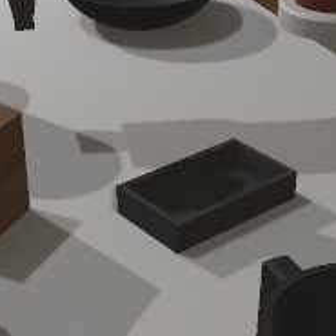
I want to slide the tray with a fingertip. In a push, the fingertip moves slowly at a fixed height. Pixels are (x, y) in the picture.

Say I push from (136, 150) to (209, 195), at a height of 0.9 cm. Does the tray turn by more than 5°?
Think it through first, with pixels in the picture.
In the picture, it goes mostly right.
The center of mass is at (207, 196).
The push's line passes through the center of mass.
Pushing right, through the center of mass, slides it with almost no turn.
Answer: No.
